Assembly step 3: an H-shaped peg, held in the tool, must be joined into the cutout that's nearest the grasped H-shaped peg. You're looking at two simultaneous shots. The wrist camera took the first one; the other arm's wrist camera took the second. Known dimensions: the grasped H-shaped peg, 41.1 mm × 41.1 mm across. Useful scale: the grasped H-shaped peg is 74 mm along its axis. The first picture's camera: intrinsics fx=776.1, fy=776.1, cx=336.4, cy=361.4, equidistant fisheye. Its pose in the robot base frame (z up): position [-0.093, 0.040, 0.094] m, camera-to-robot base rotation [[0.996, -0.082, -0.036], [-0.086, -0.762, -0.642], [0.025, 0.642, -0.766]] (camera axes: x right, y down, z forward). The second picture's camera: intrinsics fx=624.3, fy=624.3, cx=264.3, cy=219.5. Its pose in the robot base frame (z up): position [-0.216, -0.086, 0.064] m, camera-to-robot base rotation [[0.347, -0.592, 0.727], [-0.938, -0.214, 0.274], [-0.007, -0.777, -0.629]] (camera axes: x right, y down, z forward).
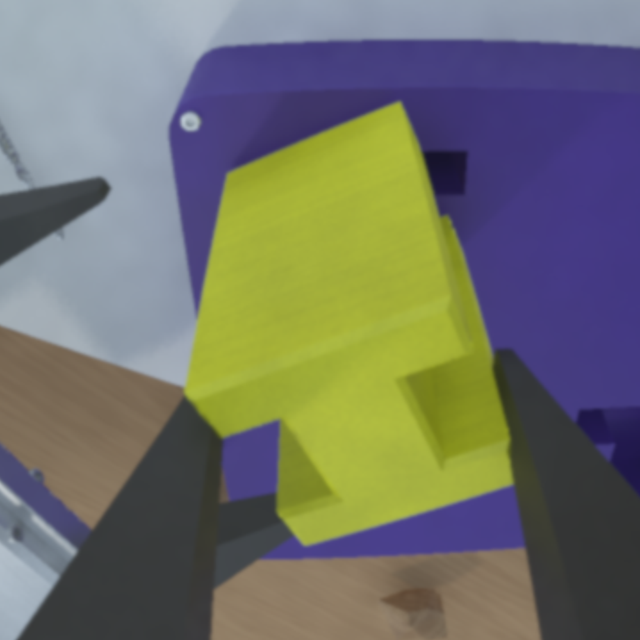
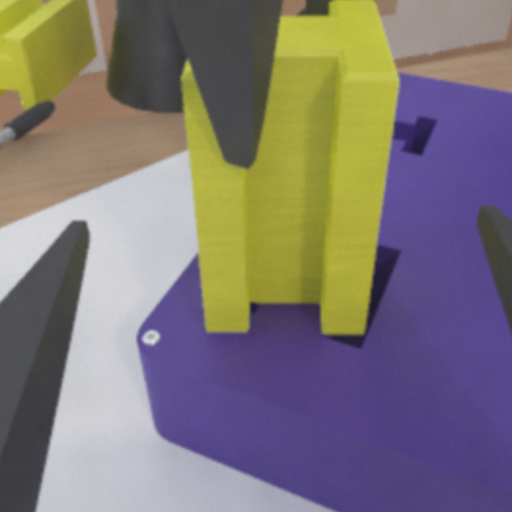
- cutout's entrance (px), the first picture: [374, 232]
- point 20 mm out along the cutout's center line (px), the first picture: [380, 279]
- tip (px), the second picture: [285, 280]
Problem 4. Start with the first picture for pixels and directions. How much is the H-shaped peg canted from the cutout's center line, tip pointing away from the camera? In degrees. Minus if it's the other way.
0
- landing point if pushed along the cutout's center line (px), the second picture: [285, 282]
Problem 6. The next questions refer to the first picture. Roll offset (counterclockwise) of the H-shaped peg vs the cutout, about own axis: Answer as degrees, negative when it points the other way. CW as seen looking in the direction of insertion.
22
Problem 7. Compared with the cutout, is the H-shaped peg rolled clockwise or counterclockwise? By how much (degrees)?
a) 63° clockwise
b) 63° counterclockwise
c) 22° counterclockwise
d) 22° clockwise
c
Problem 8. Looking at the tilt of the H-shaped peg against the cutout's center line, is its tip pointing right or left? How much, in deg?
0°
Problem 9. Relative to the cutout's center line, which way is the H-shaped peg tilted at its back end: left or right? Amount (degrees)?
0°
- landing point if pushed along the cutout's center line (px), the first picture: [349, 208]
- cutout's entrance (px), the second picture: [313, 275]
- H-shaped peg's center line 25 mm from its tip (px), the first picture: [353, 269]
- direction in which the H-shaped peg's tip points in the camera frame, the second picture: [0.01, 0.78, 0.63]
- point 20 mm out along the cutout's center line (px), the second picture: [316, 222]
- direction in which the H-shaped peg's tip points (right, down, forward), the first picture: [-0.03, -0.64, 0.77]
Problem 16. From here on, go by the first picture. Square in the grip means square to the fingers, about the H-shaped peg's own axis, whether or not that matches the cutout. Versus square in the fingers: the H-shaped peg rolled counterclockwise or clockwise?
counterclockwise
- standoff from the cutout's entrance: 0.5 mm
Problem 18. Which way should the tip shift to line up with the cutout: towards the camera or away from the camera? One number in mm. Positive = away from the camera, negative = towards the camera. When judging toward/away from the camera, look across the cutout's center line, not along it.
7.1
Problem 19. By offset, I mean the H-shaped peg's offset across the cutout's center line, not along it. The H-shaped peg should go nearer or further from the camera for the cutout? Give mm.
Further, 7.1 mm.
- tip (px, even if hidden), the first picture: [349, 209]
